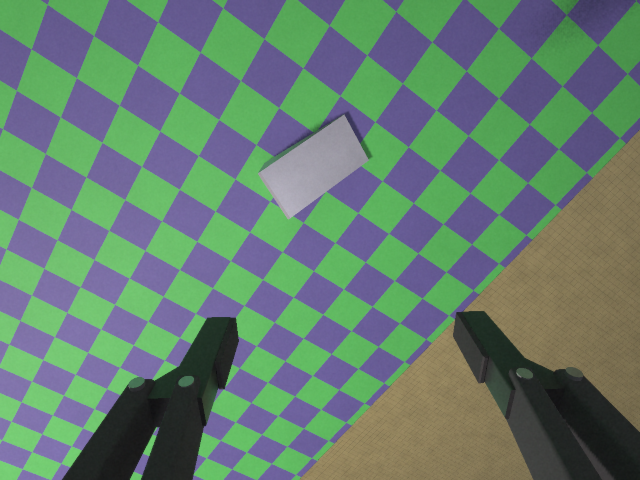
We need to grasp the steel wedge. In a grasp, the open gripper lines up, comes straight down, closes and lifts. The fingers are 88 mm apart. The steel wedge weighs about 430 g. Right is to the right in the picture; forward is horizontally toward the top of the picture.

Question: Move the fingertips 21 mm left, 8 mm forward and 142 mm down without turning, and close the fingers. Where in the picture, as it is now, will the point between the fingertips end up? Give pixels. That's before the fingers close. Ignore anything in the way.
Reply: [304, 204]

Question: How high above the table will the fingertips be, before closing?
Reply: 21 mm

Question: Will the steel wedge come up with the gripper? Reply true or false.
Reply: false
